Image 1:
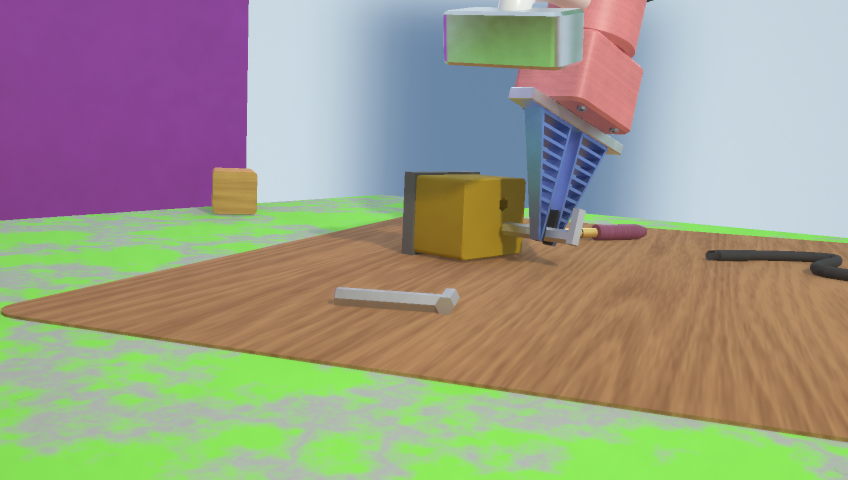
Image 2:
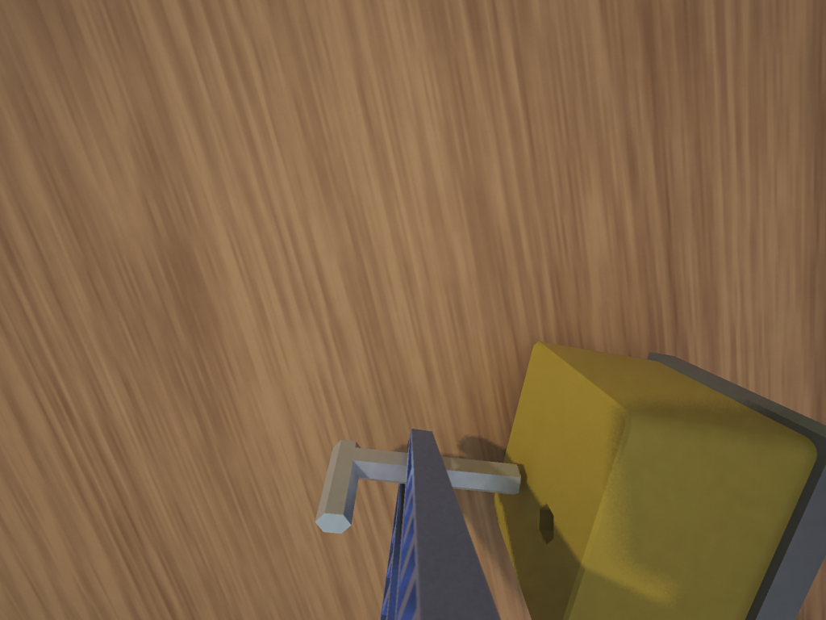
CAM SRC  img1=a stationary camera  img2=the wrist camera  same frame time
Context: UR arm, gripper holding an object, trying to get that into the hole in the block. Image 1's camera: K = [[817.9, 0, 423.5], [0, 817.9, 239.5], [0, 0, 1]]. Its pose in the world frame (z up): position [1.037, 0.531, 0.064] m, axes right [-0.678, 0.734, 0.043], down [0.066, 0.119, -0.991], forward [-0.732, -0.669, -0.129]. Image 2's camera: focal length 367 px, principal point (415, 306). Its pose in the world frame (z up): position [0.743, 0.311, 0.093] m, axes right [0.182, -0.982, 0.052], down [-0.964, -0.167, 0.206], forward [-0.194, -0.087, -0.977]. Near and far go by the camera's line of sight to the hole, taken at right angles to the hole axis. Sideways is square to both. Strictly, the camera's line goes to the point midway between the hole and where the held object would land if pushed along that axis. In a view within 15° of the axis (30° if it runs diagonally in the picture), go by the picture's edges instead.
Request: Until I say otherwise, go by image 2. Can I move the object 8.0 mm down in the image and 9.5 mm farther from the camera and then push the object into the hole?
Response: Not yet. That move goes the wrong way. Turn the object 16° counterclockwise, as seen from its tail end. Shift the object 8.0 mm down in the image and 9.5 mm closer to the camera. Then guide it straight in.
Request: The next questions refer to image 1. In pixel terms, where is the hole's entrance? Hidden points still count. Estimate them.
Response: (503, 204)
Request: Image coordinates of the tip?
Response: (504, 228)
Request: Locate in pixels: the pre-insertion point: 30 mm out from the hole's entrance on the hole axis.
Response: (550, 209)
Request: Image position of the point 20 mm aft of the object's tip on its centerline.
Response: (536, 232)
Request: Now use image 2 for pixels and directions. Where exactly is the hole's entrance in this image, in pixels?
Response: (545, 523)
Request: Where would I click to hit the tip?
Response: (516, 479)
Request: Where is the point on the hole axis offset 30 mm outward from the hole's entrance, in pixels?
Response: (404, 505)
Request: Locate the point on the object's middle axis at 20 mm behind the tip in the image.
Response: (435, 471)
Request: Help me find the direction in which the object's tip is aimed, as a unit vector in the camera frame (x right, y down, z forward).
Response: [0.99, 0.13, 0.07]
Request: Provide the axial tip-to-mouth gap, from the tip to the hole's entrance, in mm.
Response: 2.2
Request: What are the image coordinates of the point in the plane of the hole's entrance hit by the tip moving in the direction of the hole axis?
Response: (525, 480)
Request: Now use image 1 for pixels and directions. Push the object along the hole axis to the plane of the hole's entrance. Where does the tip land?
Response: (501, 227)
